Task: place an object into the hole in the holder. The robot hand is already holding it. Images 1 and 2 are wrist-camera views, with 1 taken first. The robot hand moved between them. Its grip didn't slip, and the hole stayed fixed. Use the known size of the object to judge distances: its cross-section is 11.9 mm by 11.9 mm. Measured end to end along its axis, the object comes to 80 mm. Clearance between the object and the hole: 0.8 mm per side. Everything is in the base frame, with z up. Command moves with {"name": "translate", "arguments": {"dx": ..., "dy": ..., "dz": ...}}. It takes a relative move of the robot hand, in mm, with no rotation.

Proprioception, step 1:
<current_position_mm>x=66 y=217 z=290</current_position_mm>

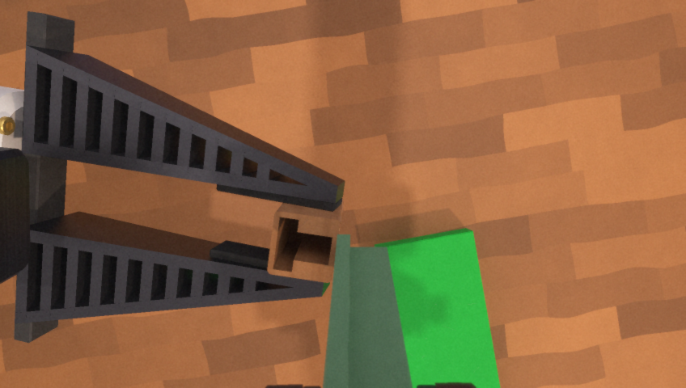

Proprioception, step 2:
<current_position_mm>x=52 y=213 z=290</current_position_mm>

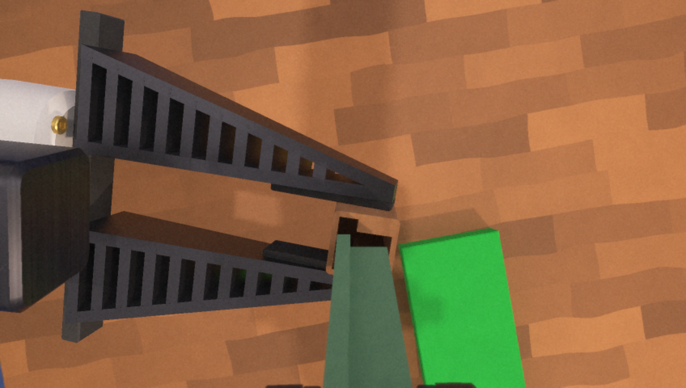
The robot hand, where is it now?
x=52 y=213 z=290

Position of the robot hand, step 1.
x=66 y=217 z=290
